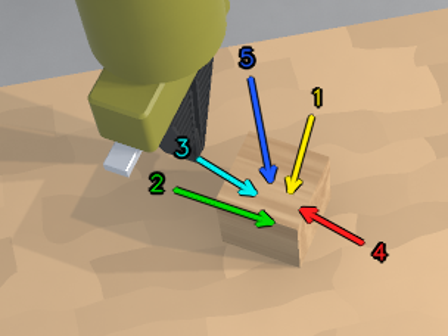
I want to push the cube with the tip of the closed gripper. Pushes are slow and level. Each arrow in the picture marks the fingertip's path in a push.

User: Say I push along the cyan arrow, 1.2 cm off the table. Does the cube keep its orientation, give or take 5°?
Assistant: Yes.

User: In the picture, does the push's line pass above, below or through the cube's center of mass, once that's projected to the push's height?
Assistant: Through it

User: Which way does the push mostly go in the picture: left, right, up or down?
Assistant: right

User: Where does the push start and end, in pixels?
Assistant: From (198, 159) to (253, 193)
